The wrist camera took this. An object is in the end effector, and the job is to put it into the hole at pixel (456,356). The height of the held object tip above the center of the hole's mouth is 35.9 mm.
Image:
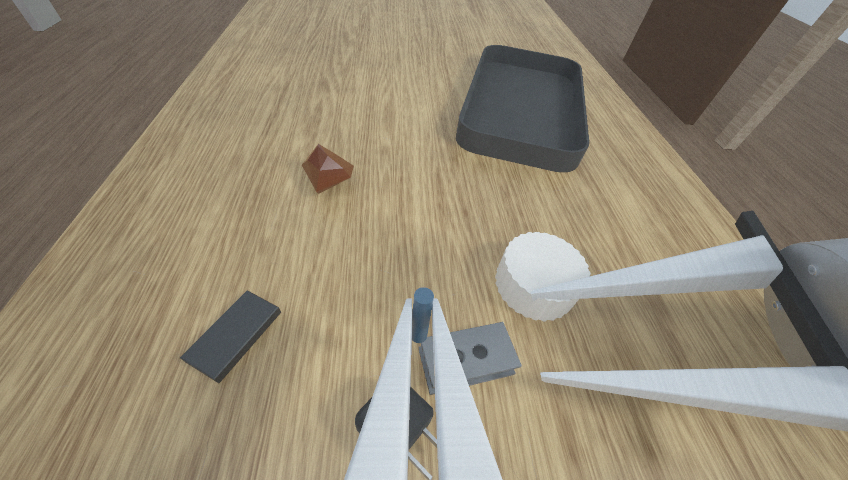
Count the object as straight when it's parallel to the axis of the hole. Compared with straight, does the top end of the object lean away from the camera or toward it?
away
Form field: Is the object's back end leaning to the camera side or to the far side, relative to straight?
The back end leans 3.0° to the far side.
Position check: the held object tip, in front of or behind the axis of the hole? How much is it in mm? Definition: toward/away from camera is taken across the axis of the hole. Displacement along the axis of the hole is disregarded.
In front, 12 mm
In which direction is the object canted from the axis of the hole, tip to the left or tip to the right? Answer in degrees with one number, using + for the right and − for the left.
1.6
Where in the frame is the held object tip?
(418, 335)
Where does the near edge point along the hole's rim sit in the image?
(454, 363)
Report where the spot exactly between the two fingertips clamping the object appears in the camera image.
(422, 306)
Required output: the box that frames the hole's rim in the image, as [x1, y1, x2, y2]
[449, 348, 464, 363]
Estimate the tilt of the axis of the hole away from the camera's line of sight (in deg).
23.5°
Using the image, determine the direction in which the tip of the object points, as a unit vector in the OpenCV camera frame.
[-0.08, 0.68, 0.73]
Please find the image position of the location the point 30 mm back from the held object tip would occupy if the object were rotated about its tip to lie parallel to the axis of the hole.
(424, 303)
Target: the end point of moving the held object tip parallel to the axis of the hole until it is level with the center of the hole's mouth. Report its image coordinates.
(413, 363)
